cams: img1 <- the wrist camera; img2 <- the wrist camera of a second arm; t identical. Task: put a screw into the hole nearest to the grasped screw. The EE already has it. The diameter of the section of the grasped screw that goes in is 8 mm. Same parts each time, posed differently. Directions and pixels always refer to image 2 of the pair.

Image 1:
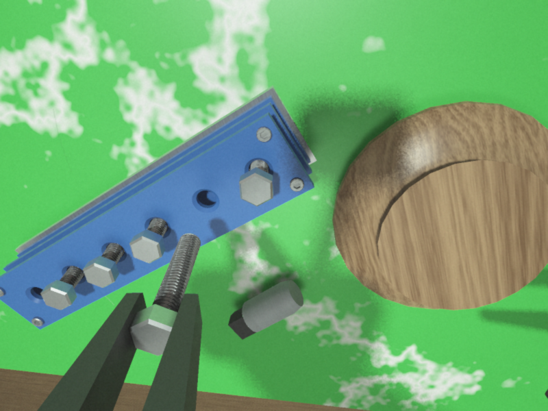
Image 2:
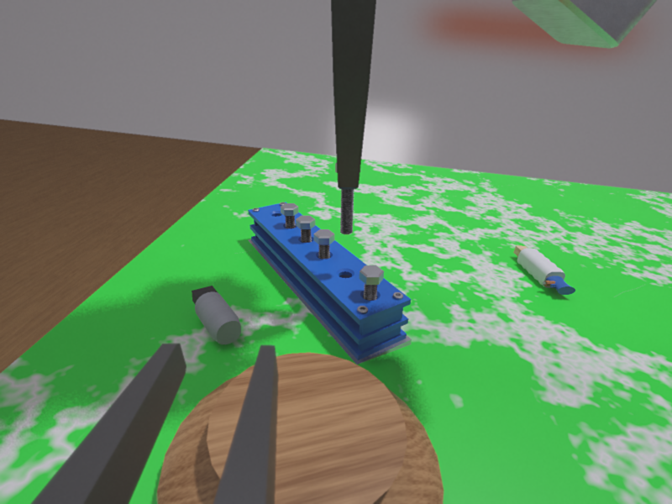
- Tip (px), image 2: [346, 232]
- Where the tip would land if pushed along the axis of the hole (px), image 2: [345, 273]

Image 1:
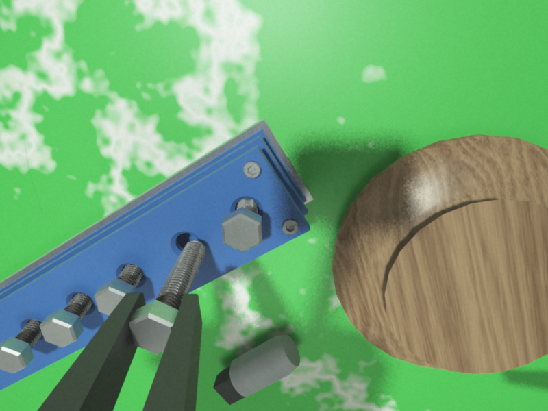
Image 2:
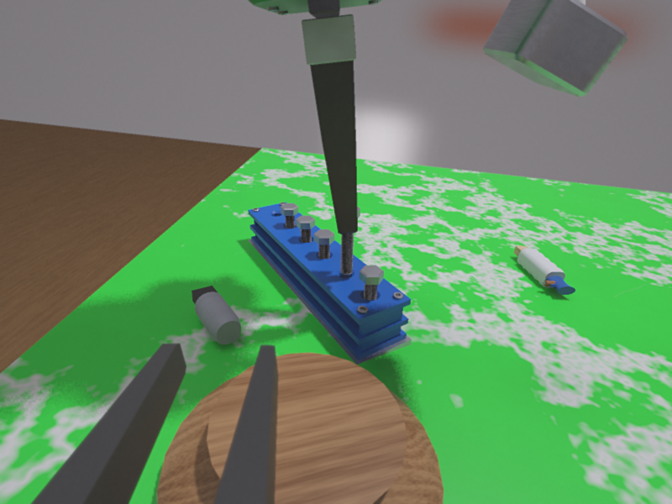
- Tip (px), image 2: [346, 272]
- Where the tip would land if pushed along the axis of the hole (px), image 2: [346, 276]

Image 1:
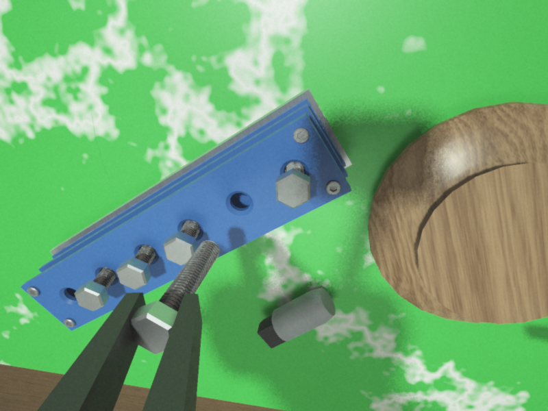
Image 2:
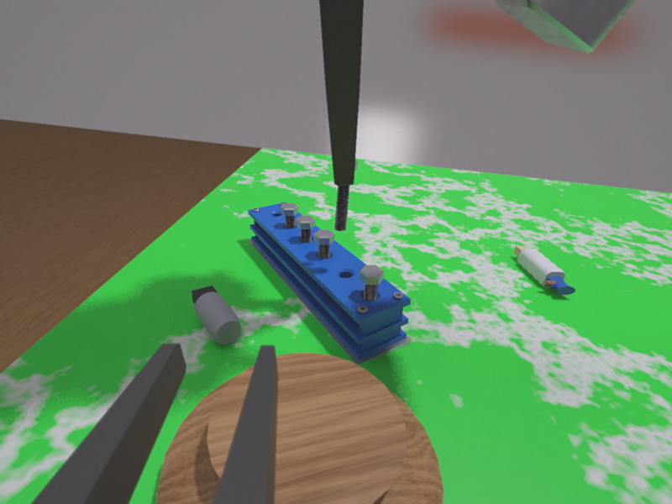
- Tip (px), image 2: [340, 229]
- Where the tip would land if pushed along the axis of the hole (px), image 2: [339, 267]

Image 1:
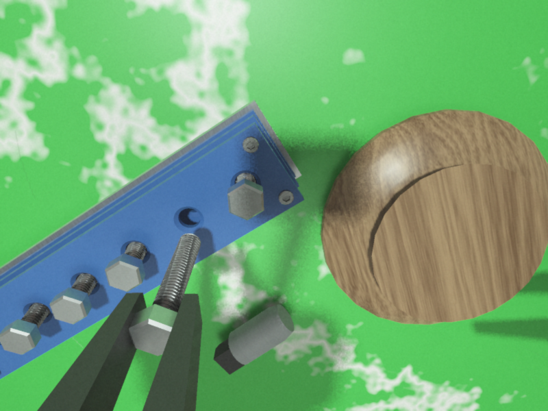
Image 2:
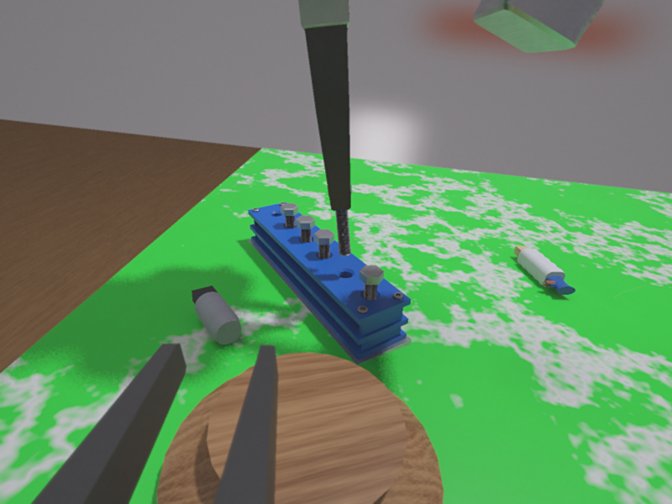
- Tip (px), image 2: [345, 253]
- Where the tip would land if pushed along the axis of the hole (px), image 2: [344, 275]

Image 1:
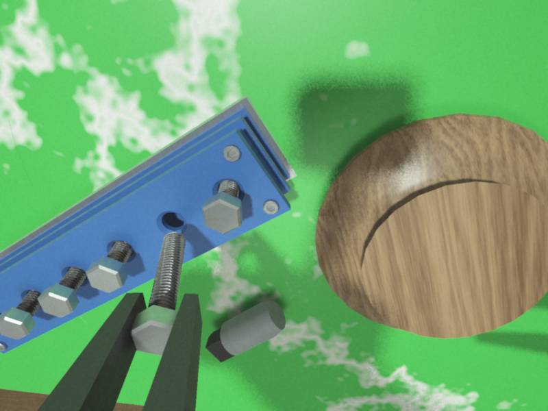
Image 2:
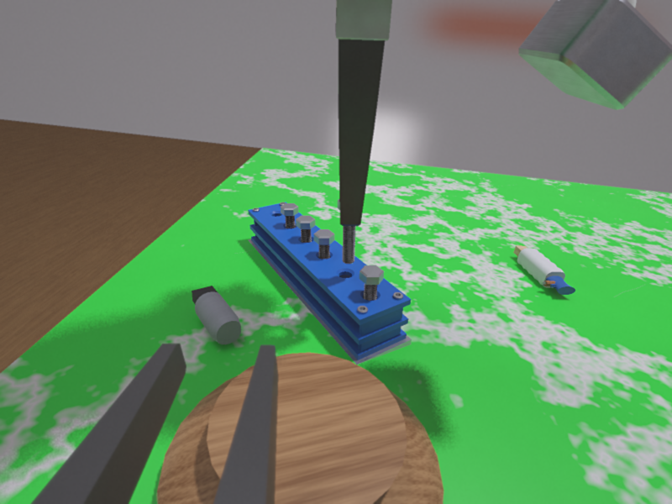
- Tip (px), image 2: [348, 260]
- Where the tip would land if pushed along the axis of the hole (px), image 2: [347, 277]
